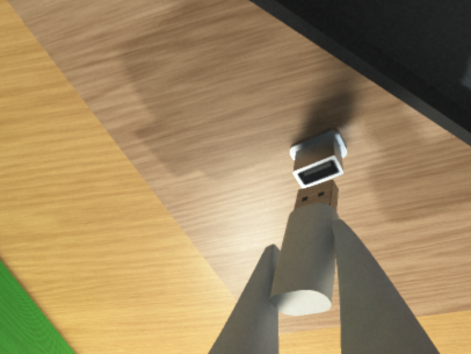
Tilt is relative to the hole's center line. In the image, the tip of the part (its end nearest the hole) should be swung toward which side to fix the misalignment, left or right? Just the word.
left
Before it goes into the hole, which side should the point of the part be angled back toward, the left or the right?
It should be angled back toward the left.
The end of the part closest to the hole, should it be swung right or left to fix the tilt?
It should be swung left.
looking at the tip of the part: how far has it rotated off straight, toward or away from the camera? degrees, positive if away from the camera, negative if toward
-3.2°
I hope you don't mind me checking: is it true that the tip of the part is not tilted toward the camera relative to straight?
No
